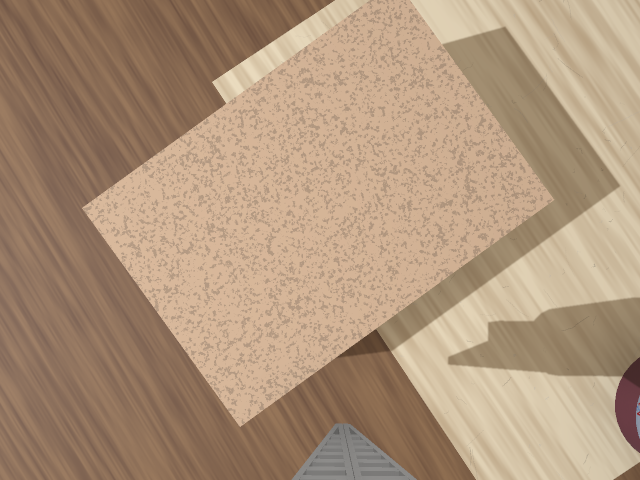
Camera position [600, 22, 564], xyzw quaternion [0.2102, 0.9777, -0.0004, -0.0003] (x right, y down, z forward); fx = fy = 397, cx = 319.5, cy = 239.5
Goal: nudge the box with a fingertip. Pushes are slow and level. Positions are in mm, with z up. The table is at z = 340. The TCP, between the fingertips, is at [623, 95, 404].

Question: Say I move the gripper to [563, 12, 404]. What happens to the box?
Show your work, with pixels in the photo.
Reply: The push goes from [342, 428] to [394, 180].
In the photo, it goes mostly up.
The center of mass is at [318, 210]. Projected to the push's height, it's at [318, 205].
The push's line passes right of the center of mass.
Pushing up, right of the center of mass, turns it counterclockwise.
Answer: It slides, and turns counterclockwise by about 25° (seen from above).
